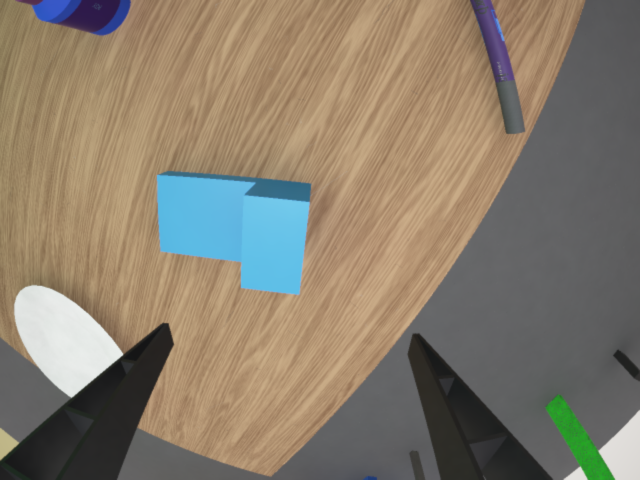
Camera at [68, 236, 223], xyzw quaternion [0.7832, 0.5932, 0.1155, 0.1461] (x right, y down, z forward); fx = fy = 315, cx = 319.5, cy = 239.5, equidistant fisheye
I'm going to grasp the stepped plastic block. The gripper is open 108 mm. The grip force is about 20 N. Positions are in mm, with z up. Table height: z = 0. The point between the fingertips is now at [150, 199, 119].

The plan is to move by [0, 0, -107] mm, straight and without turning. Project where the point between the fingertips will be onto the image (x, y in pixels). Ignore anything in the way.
[299, 247]

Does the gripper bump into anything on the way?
Yes.

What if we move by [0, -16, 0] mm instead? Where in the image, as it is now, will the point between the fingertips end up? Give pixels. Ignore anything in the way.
[253, 350]

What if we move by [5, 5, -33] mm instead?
[304, 308]

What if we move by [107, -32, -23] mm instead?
[296, 437]

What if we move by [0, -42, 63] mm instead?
[159, 474]
